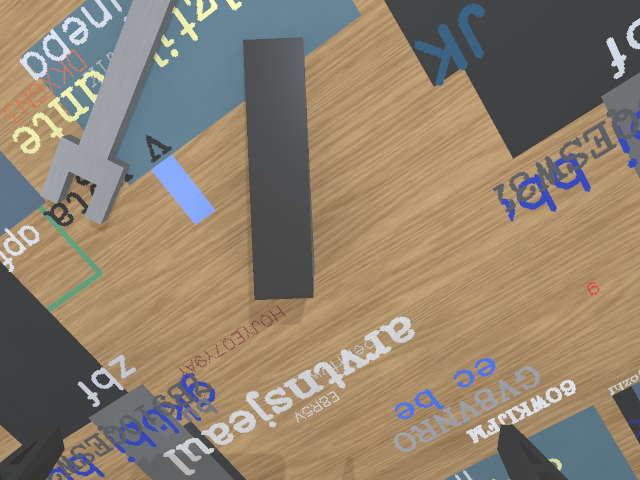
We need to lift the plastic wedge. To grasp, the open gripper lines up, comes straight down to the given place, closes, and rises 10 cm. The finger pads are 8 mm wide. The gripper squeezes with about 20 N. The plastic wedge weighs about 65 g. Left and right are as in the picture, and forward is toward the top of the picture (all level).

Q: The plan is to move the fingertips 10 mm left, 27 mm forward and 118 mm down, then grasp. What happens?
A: The fingers miss it, and close on air.
